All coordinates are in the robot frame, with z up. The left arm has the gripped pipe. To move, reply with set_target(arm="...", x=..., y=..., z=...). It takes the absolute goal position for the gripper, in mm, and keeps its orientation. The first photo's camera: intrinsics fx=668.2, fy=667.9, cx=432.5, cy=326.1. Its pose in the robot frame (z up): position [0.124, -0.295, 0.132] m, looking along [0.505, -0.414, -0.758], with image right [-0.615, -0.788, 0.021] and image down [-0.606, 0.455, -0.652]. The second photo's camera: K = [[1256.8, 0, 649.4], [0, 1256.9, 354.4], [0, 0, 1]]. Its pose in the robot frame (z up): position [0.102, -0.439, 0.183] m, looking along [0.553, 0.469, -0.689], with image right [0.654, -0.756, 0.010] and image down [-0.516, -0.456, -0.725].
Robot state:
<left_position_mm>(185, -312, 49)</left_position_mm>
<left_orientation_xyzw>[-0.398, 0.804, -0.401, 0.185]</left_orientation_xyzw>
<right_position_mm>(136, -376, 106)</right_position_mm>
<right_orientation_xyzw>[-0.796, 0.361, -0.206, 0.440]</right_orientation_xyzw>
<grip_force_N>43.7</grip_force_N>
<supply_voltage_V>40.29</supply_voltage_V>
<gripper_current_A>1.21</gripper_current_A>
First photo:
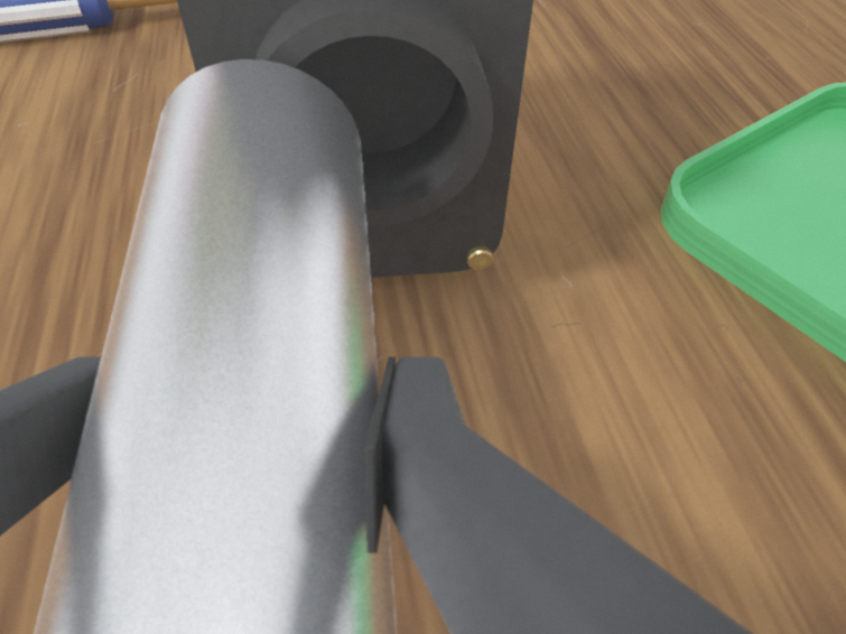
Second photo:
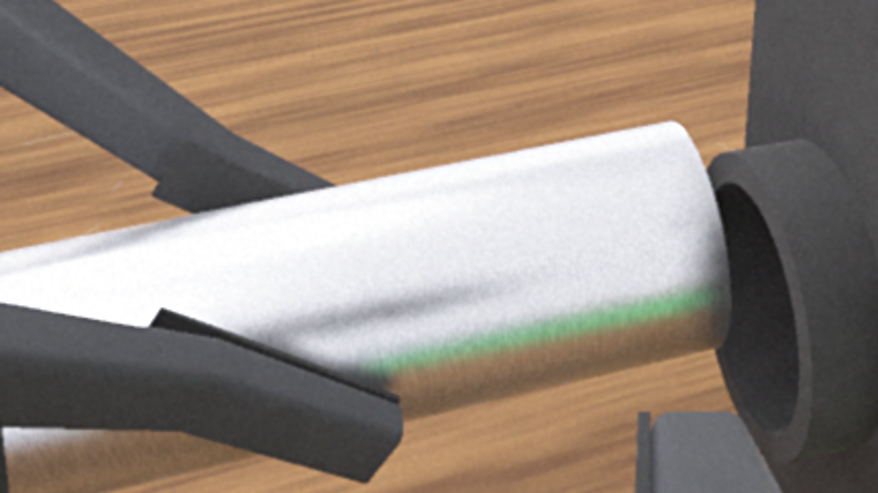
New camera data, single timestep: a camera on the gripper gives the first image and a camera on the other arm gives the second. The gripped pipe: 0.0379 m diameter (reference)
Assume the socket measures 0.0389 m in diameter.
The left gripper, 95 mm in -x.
set_target(arm="left", x=90, y=-312, z=49)
